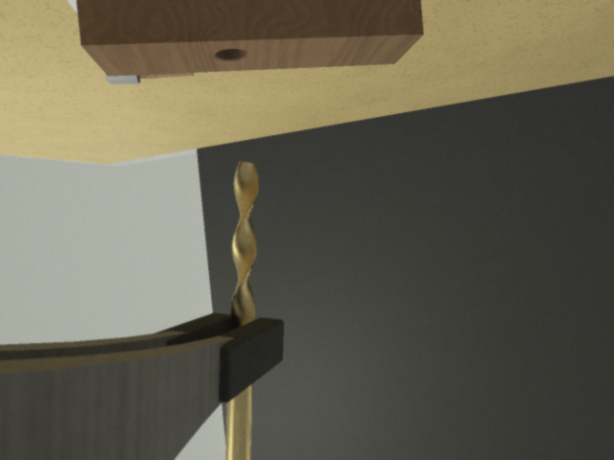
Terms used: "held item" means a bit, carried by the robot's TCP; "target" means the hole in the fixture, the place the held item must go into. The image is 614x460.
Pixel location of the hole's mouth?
(231, 55)
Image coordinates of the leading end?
(247, 163)
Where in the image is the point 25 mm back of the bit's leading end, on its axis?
(244, 246)
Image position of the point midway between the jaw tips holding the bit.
(246, 336)
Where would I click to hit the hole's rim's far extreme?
(232, 60)
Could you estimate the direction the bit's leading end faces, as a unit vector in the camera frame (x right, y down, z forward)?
[0.03, -1.00, -0.01]
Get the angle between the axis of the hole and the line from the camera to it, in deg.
70 degrees
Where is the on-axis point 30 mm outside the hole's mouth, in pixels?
(241, 153)
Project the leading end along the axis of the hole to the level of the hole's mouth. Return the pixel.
(236, 51)
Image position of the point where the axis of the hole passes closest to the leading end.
(242, 164)
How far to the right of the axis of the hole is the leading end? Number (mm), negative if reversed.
2
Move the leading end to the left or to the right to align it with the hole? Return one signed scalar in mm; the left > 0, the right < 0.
2
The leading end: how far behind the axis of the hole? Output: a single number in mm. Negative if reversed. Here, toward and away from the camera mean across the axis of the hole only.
-3
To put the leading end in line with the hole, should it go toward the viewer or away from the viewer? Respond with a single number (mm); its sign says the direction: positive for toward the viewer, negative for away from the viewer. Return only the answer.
-3
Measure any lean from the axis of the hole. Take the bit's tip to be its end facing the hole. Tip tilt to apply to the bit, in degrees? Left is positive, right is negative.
+7°
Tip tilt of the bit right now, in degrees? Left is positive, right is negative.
-7°
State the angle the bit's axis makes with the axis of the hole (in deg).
7 degrees
